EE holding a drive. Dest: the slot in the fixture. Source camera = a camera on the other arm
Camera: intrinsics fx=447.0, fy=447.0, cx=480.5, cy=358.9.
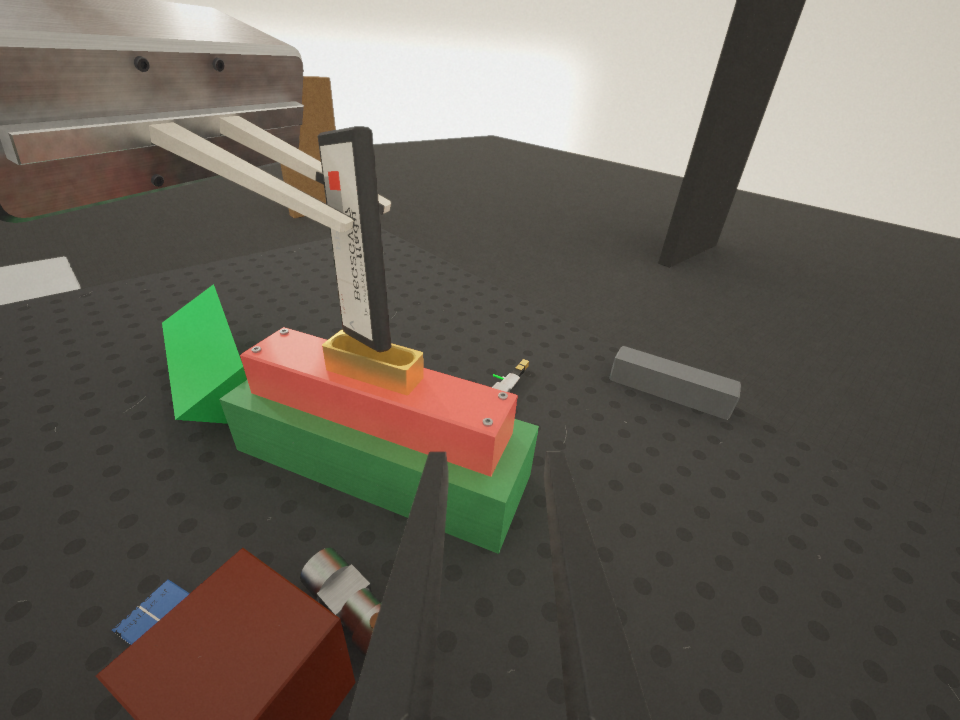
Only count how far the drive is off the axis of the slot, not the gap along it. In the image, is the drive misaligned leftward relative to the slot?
Yes

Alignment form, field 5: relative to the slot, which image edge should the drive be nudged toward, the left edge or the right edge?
Right edge

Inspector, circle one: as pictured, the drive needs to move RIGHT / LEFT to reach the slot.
Right

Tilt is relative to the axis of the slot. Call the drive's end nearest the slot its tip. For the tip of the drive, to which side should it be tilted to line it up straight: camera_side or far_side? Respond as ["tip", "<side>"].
["tip", "far_side"]

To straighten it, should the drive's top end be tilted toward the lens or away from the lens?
Toward the lens, 13 degrees.

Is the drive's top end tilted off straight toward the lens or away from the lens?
Away from the lens, 13 degrees.

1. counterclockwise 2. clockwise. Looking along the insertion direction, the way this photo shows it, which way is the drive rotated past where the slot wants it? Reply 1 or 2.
2

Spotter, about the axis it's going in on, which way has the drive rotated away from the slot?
Clockwise

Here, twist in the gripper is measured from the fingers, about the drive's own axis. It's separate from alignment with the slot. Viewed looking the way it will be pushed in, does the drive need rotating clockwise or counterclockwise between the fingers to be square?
counterclockwise
